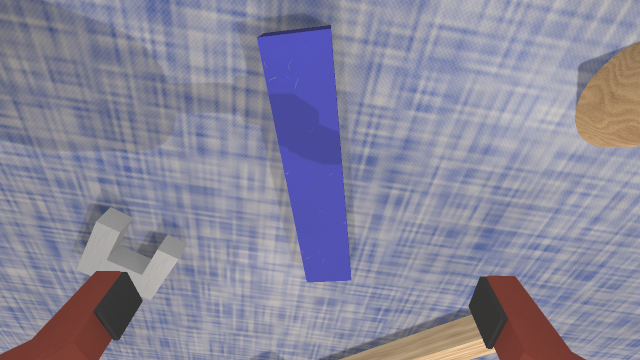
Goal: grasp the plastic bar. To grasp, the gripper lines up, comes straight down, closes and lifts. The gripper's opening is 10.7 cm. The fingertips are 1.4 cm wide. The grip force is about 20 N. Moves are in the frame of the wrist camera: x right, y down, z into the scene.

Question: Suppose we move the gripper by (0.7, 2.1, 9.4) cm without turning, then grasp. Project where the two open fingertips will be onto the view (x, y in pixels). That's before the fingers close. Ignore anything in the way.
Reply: (238, 266) and (407, 268)

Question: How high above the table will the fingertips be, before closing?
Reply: 0.6 cm

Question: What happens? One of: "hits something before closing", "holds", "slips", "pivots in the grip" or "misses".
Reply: holds

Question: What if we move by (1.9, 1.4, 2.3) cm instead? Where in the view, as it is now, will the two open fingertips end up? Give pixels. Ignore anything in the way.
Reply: (219, 301) and (491, 305)

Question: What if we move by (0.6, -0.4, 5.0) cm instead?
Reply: (211, 242) and (432, 244)

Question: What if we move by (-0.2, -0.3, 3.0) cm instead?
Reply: (174, 253) and (430, 256)

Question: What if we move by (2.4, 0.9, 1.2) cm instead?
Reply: (222, 300) and (525, 304)

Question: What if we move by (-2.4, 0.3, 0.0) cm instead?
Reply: (61, 295) and (395, 301)
